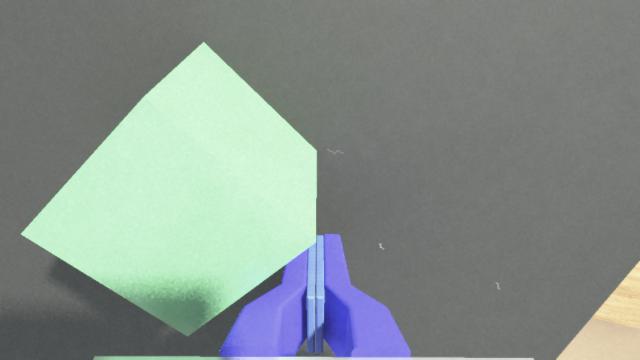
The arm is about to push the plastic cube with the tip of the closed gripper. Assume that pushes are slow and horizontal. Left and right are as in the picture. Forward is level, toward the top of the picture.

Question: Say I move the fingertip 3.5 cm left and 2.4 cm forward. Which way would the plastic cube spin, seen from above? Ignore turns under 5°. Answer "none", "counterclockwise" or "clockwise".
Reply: clockwise

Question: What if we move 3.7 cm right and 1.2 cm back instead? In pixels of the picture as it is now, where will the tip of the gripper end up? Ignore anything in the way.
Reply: (420, 286)

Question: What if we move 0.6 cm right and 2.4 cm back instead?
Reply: (332, 311)
